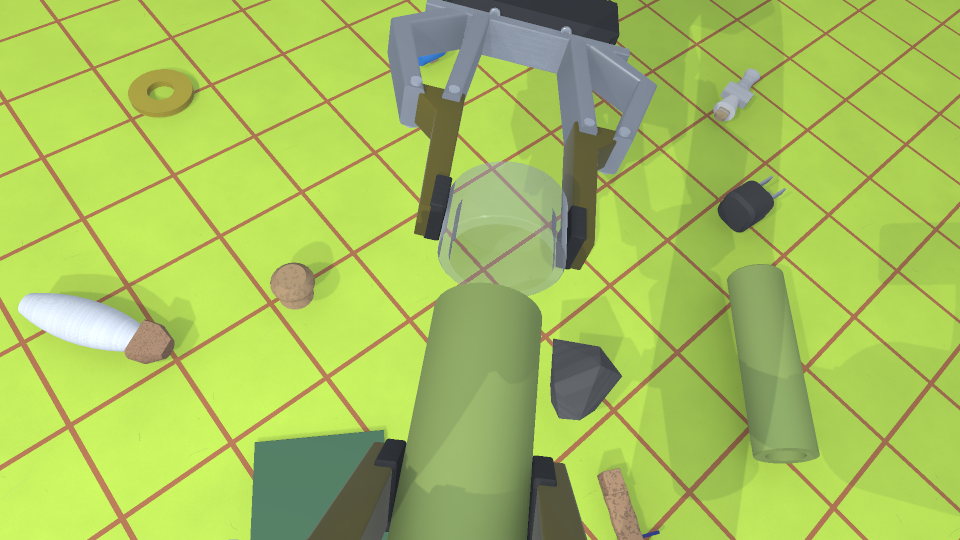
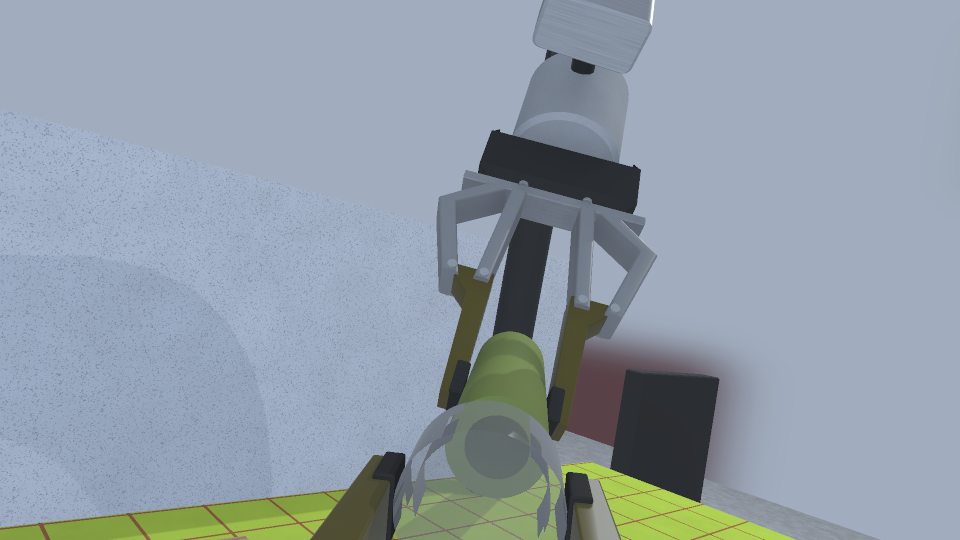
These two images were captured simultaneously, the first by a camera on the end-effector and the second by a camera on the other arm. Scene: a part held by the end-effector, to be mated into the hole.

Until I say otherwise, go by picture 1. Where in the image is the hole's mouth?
[501, 260]

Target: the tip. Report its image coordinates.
[487, 315]

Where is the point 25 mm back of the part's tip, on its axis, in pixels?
[478, 386]

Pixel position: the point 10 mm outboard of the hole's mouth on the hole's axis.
[498, 284]

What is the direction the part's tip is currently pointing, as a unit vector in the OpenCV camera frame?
[0.12, -0.78, 0.62]

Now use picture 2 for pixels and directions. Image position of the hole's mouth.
[485, 473]

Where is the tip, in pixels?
[496, 447]

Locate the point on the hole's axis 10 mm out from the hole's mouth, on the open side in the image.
[488, 460]

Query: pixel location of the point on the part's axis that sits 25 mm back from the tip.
[500, 422]

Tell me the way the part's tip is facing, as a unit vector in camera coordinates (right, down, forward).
[-0.09, 0.08, -0.99]

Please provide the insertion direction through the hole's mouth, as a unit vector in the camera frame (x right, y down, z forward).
[-0.08, 0.08, -0.99]

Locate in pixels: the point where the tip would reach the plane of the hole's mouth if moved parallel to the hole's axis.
[493, 476]

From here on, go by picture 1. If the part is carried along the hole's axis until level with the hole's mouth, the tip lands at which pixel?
[494, 260]

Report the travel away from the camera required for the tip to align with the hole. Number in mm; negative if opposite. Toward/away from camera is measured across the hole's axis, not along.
0

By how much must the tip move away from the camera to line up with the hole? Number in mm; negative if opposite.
0

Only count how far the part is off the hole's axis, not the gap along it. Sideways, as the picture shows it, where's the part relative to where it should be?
Too far left

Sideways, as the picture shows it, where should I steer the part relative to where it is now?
Further right
